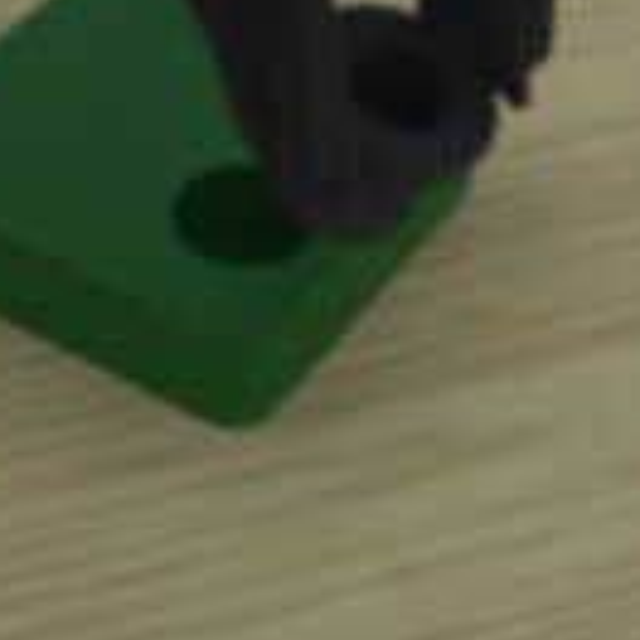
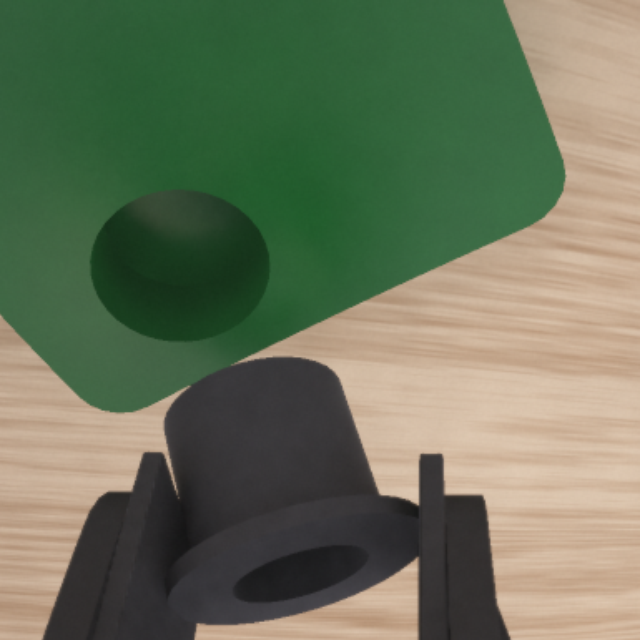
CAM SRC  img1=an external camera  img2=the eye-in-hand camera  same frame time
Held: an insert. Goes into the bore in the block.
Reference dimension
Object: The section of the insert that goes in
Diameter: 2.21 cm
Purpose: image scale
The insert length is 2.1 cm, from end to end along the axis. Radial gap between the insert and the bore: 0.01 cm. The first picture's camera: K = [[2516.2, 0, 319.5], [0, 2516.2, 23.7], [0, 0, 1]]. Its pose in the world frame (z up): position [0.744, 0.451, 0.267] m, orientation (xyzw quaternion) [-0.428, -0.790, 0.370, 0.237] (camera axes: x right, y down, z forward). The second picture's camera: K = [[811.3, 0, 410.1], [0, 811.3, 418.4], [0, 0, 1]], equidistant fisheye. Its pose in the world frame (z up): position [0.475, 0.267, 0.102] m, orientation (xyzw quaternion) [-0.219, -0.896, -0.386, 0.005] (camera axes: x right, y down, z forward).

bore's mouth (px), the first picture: (246, 214)
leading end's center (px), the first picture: (342, 180)
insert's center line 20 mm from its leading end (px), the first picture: (394, 93)
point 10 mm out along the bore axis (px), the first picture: (249, 162)
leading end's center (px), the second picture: (253, 411)
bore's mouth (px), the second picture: (179, 270)
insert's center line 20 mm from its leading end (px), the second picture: (297, 564)
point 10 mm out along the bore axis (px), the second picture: (175, 319)
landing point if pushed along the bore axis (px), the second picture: (250, 343)
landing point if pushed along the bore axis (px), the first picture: (336, 247)

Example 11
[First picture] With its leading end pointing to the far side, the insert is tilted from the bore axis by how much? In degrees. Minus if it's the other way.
8

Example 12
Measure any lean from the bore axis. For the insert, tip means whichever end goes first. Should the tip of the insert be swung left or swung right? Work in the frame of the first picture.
It should be swung right.

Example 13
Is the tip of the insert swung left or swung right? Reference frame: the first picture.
It's swung left.

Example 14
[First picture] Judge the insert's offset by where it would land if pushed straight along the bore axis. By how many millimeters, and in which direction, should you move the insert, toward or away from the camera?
5.8 mm away from the camera

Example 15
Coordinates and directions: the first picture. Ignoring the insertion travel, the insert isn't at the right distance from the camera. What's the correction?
Move it farther from the camera.

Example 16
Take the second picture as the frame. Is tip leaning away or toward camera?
toward
